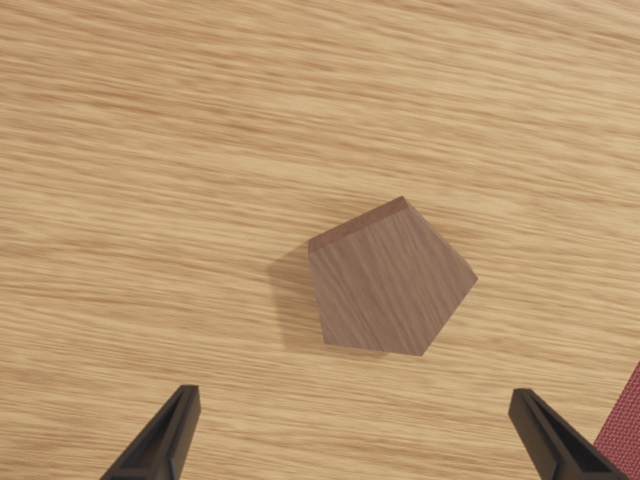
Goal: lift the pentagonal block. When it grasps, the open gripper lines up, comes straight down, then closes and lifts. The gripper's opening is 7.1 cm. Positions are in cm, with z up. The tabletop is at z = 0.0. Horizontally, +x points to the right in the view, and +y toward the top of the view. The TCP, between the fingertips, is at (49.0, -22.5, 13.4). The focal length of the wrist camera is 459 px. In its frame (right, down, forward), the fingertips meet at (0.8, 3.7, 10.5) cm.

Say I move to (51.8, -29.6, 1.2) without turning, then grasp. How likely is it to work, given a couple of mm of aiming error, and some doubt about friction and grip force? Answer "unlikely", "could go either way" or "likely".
could go either way
